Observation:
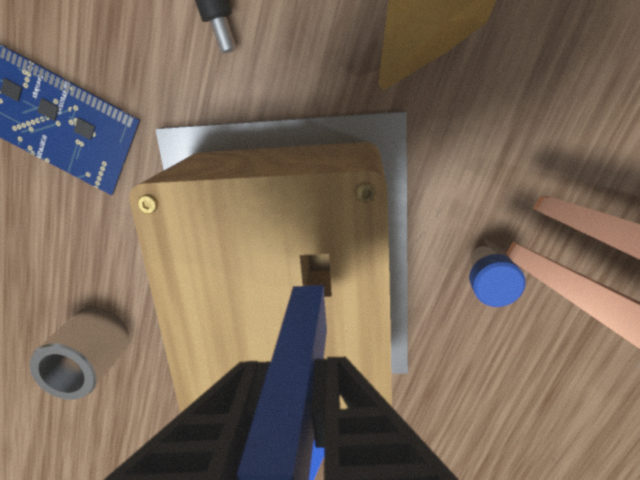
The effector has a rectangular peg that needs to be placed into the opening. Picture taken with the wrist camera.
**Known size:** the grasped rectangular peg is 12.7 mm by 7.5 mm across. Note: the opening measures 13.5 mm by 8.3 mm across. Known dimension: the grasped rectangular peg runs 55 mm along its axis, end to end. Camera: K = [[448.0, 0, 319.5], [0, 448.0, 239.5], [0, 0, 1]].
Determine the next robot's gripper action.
It's lined up and straight, so slide it straight in.
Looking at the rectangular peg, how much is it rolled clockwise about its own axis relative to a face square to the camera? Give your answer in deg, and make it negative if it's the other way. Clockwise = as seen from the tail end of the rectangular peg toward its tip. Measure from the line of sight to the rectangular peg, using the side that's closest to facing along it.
-15
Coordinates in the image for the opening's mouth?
(316, 276)
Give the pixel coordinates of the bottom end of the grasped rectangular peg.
(310, 306)
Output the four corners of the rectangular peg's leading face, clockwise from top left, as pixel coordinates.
(296, 287), (320, 286), (324, 325), (300, 326)
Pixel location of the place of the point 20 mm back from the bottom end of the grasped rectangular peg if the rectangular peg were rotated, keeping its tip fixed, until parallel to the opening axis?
(300, 355)
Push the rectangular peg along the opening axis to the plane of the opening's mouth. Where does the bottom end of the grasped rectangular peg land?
(316, 276)
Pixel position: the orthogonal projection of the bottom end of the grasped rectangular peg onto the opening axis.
(309, 306)
